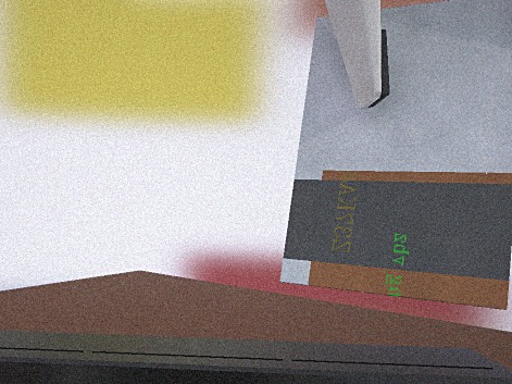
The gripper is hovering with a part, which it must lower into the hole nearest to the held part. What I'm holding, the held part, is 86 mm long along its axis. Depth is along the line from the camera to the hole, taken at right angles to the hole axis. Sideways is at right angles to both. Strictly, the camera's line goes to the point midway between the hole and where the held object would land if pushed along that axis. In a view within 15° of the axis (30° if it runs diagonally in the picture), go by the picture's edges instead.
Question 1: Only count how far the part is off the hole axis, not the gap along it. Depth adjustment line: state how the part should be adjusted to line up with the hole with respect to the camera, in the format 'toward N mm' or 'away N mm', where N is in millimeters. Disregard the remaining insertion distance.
away 3 mm

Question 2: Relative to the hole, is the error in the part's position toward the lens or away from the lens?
Toward the lens

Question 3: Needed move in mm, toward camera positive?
-3 mm

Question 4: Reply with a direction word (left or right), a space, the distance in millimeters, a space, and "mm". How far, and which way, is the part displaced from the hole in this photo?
left 4 mm

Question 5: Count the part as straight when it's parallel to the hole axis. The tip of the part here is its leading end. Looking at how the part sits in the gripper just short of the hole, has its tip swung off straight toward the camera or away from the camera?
Its tip has swung 17° toward the camera.
